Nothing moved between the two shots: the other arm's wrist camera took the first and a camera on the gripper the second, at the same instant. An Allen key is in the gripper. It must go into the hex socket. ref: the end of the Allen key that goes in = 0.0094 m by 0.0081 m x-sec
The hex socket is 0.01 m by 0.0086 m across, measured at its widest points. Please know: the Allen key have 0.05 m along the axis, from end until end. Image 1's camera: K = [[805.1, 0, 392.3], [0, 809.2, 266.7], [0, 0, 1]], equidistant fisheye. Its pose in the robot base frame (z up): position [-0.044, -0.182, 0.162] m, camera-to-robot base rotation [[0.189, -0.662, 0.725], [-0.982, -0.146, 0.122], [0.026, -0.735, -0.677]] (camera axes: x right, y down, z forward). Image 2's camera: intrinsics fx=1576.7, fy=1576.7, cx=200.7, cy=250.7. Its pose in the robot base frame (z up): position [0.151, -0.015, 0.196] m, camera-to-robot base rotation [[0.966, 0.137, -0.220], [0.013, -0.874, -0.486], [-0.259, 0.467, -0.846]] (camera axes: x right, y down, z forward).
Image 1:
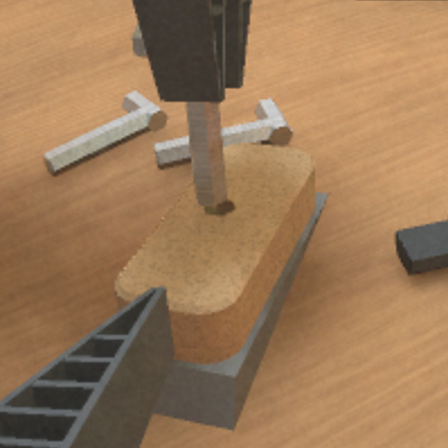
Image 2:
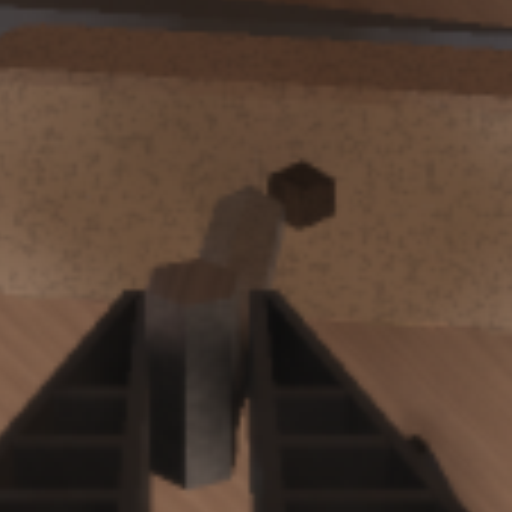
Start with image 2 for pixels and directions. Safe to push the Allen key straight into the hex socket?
No. Tilt the Allen key's back end 2° right, pivoting on its tip. Shift the Allen key 5.7 mm right and 1.0 mm towards the camera. Then guide it straight in.
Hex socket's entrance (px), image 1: [219, 207]
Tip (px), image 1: [211, 199]
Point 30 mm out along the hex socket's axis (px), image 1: [213, 108]
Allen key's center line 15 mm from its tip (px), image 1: [206, 150]
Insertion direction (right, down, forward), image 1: [-0.05, 0.82, 0.57]
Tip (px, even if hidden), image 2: [250, 217]
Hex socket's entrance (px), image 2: [300, 195]
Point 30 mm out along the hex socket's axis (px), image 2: [283, 320]
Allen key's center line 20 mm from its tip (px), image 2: [228, 297]
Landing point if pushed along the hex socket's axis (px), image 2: [254, 195]
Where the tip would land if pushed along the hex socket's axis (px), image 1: [213, 217]
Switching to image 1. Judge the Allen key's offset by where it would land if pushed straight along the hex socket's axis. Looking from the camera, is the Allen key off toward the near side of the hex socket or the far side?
Near side
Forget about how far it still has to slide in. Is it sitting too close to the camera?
Yes
